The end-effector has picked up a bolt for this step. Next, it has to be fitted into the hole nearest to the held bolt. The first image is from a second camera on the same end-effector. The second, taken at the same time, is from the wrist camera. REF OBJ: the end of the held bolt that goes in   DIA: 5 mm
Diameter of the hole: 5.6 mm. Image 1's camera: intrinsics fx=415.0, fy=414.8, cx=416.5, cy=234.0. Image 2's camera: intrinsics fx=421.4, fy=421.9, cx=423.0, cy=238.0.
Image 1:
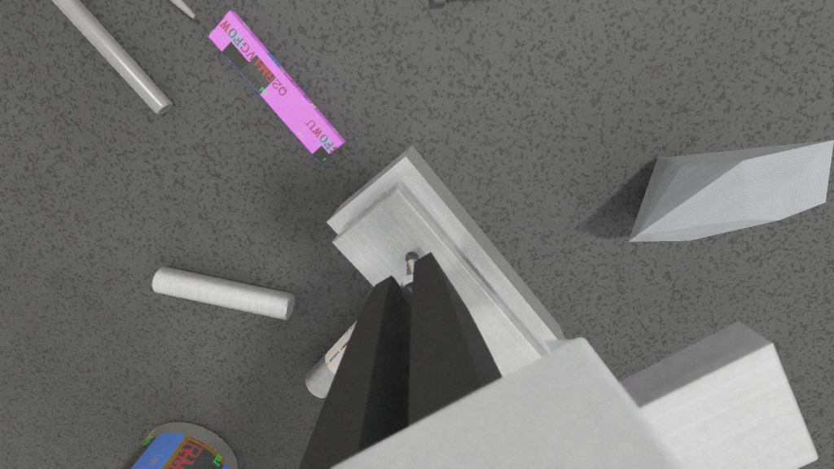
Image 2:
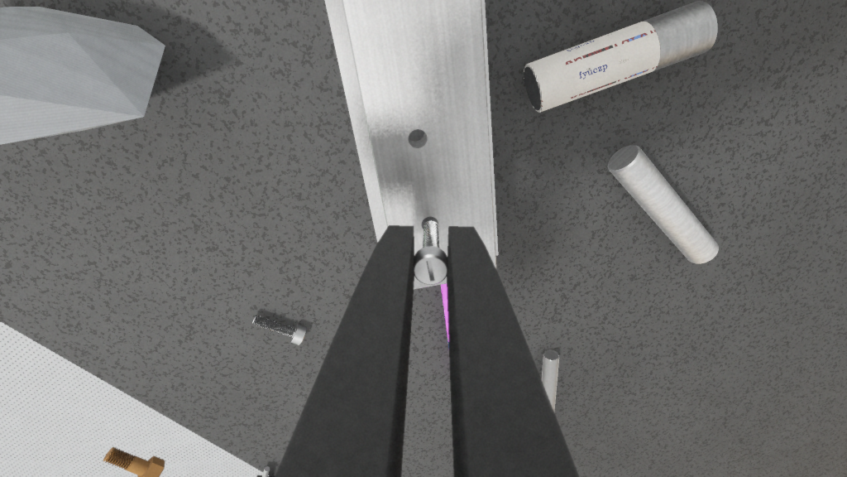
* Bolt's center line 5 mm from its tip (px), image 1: [413, 269]
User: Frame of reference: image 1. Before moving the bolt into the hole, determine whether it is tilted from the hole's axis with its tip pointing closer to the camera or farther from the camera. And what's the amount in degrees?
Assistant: Farther, 5°
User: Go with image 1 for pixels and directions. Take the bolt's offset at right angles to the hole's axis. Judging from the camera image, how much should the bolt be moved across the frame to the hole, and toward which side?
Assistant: 1 mm toward the left
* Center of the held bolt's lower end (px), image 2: [431, 227]
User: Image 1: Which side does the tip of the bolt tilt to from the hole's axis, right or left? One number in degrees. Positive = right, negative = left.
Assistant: -6
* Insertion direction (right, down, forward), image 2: [-0.11, -0.48, 0.87]
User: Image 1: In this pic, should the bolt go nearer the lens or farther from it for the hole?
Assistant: Nearer
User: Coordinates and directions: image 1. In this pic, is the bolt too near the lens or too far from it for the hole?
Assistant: Too far
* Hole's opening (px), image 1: [412, 258]
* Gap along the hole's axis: 4 mm
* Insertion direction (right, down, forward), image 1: [0.09, -0.37, 0.93]
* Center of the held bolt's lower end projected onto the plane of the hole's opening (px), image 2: [429, 221]
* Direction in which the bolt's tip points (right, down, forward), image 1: [-0.03, -0.30, 0.95]
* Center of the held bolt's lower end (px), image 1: [412, 264]
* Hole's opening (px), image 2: [429, 224]
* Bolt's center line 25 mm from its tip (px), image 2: [430, 270]
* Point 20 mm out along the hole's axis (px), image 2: [438, 256]
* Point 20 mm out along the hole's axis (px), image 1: [406, 281]
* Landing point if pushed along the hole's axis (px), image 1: [413, 260]
